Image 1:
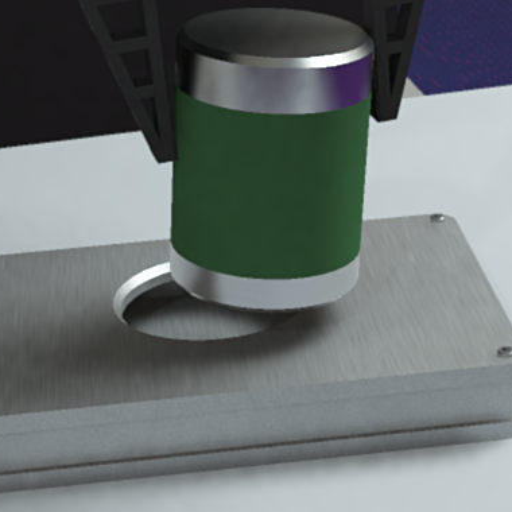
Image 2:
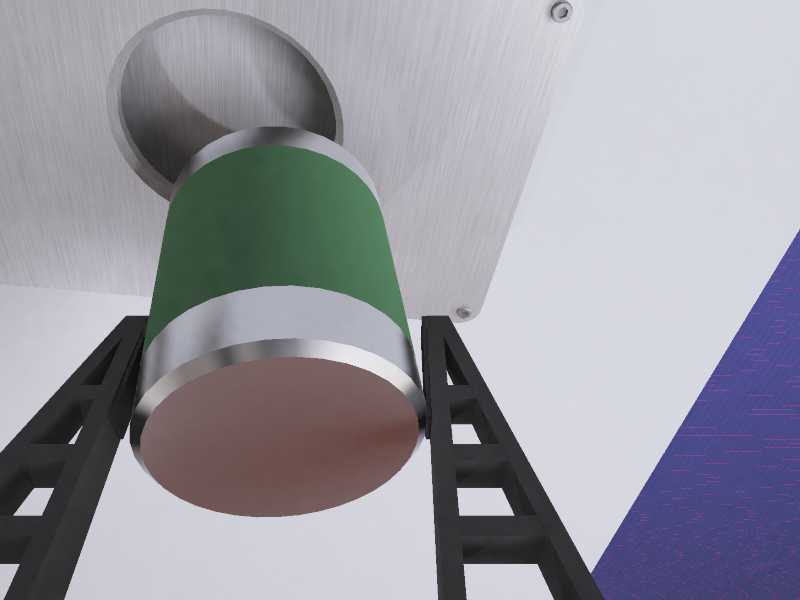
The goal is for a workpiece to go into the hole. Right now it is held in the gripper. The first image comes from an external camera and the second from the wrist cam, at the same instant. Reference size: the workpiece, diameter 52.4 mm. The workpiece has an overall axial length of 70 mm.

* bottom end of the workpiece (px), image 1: (263, 276)
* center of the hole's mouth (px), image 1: (212, 295)
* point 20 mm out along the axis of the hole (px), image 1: (207, 231)
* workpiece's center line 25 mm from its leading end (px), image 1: (267, 192)
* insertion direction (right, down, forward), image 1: [0.06, 0.92, 0.40]
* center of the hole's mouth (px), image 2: (228, 128)
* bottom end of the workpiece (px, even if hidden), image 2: (277, 215)
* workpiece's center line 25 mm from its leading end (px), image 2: (279, 279)
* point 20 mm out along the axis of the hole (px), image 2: (215, 171)
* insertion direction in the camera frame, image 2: [-0.04, -0.68, 0.73]
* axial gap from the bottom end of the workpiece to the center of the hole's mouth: 11.7 mm
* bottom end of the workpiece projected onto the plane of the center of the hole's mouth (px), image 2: (281, 190)
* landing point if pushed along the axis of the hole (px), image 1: (266, 314)
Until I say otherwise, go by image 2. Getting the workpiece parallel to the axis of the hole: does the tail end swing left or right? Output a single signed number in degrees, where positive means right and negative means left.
-6
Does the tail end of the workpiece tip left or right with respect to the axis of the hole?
right
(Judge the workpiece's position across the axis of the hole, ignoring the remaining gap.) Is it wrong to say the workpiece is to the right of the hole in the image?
No
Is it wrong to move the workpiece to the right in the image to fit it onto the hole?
Yes
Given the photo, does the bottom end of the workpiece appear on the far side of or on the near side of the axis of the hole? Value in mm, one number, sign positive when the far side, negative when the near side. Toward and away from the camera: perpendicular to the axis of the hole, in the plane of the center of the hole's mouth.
13.8
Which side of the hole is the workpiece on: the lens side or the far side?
the far side
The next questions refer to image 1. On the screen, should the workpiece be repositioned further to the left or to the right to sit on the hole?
It should be repositioned further to the left.
